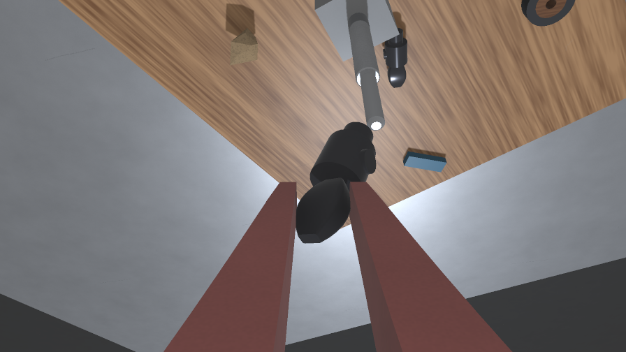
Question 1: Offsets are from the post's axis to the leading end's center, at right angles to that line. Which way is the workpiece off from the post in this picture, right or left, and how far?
Left, 8.0 mm
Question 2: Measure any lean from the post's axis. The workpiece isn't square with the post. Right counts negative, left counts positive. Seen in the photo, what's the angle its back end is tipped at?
20°
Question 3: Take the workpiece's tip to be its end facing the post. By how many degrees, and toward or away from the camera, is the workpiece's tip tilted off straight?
5 degrees, away from the camera.
